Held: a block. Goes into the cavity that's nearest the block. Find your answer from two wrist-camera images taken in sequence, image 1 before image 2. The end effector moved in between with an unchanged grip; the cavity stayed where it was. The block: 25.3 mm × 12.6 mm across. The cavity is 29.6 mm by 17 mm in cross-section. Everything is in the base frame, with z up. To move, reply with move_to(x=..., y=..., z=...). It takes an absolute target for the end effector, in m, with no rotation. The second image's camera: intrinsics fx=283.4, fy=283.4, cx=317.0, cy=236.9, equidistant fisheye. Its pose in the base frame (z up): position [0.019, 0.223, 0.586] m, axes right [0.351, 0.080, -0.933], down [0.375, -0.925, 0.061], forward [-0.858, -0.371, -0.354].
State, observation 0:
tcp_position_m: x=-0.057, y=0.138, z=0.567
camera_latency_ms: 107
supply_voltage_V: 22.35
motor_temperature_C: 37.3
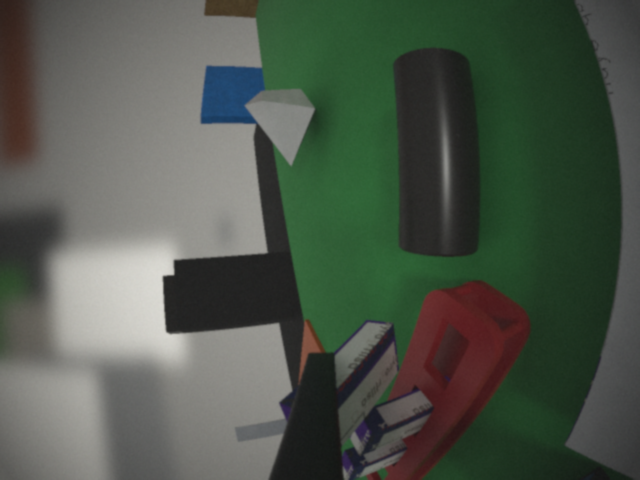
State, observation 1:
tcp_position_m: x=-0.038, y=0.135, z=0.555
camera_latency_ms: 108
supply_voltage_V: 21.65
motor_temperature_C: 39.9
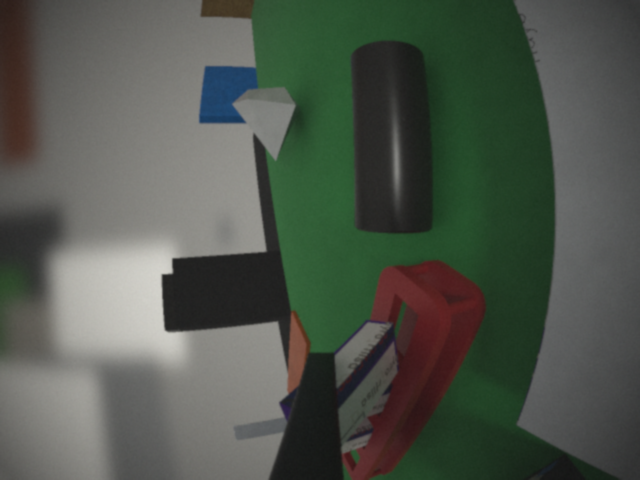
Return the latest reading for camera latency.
108 ms
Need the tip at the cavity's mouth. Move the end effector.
move_to(x=-0.038, y=0.142, z=0.549)
